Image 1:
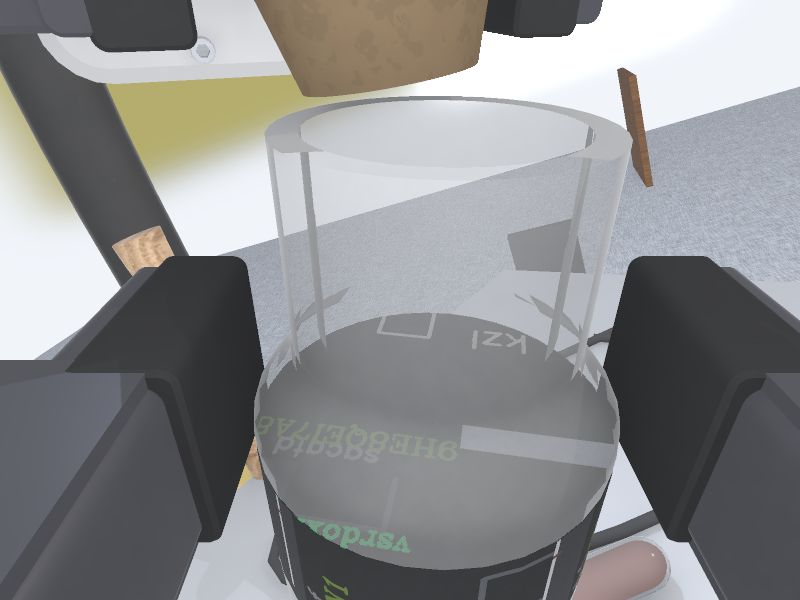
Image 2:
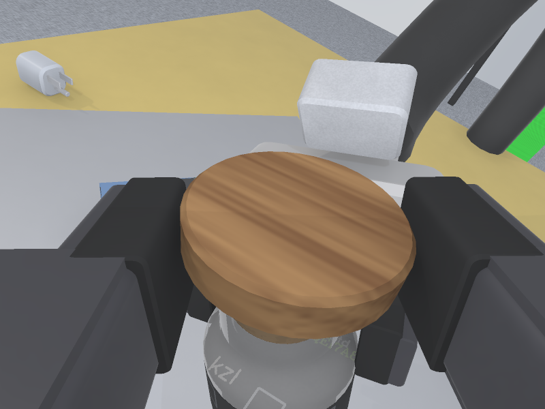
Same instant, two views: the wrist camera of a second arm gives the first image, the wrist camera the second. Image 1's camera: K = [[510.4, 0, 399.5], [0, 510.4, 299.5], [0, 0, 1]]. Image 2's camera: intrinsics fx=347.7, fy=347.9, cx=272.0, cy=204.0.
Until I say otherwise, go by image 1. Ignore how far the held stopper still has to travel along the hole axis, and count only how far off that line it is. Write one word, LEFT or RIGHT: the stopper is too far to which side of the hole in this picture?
LEFT
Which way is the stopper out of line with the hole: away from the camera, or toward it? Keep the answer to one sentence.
It is out of line away from the camera.
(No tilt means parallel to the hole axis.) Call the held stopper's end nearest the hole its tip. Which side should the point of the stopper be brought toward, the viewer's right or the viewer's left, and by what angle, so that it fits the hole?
The viewer's left, 9°
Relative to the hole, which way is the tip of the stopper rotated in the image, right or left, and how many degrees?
Right, 9 degrees
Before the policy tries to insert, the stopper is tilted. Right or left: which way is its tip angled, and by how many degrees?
Right, 9 degrees
